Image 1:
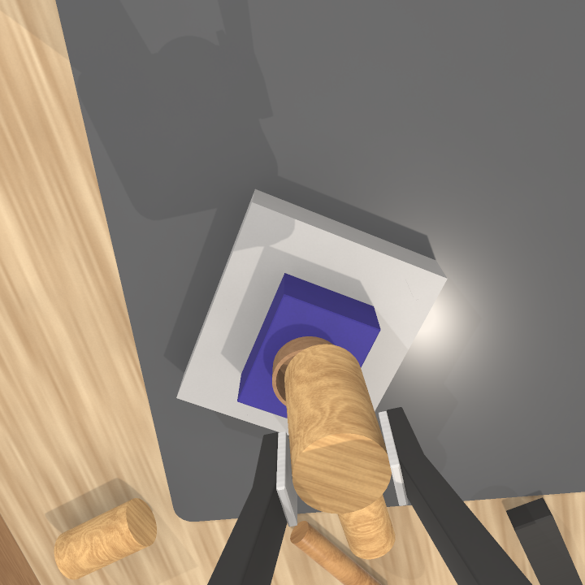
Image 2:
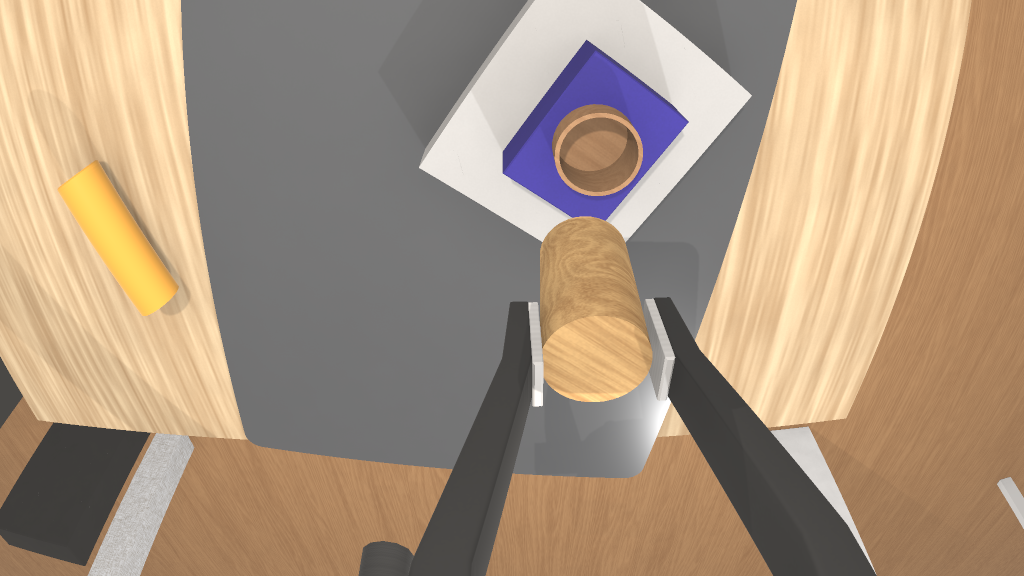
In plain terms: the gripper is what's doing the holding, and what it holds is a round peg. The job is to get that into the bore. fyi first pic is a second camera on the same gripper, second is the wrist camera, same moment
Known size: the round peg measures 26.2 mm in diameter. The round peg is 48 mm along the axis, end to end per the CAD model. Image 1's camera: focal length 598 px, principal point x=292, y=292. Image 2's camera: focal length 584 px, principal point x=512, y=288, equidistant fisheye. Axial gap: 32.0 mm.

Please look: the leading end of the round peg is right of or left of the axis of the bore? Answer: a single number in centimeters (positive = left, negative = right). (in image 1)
-0.51
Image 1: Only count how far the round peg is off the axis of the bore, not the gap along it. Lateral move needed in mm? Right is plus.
-5.1 mm
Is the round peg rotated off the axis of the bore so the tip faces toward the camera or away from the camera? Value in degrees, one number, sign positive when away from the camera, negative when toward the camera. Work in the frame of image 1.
0
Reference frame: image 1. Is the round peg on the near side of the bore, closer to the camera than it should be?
Yes
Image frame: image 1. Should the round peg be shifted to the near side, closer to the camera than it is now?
No
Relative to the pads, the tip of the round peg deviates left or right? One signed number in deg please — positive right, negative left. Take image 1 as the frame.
-3
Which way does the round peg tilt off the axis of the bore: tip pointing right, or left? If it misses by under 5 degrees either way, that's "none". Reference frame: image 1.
none
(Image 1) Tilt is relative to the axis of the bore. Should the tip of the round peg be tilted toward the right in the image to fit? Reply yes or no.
yes
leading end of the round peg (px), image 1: x=323, y=378
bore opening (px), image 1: x=309, y=381
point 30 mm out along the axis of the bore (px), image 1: x=311, y=427
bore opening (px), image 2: x=599, y=155
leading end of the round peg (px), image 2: x=583, y=255
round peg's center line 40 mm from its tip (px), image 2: x=593, y=339
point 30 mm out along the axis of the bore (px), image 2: x=614, y=192
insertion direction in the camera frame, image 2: [-0.02, -0.55, 0.83]
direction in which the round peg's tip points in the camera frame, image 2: [0.04, -0.55, 0.83]
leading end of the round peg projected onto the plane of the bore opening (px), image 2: x=572, y=209
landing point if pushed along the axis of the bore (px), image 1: x=319, y=334
